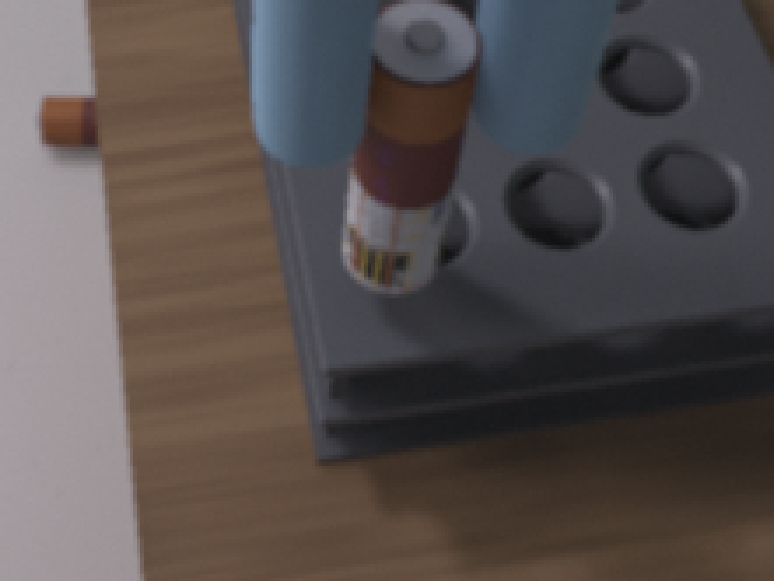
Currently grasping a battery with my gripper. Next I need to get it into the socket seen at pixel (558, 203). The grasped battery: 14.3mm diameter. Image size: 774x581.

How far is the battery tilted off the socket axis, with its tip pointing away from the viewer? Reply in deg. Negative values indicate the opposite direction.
-1
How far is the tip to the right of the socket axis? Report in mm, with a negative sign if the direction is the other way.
-23.0
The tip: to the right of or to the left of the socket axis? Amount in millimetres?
23.0 mm left
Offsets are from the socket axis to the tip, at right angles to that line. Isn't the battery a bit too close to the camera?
Yes
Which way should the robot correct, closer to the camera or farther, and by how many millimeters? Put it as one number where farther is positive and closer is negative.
+20.0 mm
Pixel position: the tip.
(391, 252)
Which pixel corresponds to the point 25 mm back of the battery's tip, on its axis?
(406, 156)
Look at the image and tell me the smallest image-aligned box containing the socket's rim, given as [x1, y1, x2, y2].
[510, 163, 607, 246]
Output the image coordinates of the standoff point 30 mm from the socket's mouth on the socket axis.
(592, 92)
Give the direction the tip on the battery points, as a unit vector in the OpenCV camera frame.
[-0.01, 0.65, 0.76]
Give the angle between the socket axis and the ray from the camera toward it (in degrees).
33
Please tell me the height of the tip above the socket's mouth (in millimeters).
7.1
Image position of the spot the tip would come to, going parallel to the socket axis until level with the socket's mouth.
(388, 275)
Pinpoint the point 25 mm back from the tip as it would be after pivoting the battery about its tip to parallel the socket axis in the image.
(404, 159)
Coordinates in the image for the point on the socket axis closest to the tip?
(566, 179)
